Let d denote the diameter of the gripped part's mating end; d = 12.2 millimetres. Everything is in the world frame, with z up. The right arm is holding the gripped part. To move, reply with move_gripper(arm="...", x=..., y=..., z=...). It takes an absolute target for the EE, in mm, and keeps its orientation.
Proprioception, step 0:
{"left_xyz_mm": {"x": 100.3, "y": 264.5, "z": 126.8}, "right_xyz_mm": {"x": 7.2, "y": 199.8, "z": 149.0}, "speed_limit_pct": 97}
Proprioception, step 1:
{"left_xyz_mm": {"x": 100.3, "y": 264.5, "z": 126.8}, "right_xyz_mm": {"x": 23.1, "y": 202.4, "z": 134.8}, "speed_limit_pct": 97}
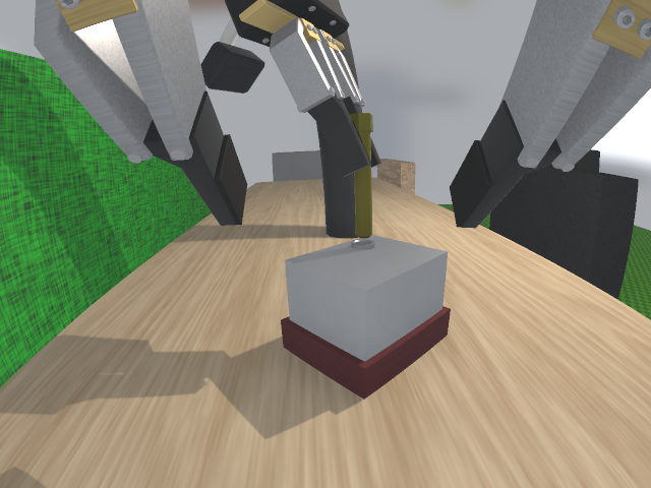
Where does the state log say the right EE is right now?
{"x": 23.1, "y": 202.4, "z": 134.8}
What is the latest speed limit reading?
97%
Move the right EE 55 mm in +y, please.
move_gripper(arm="right", x=23.1, y=257.4, z=134.8)
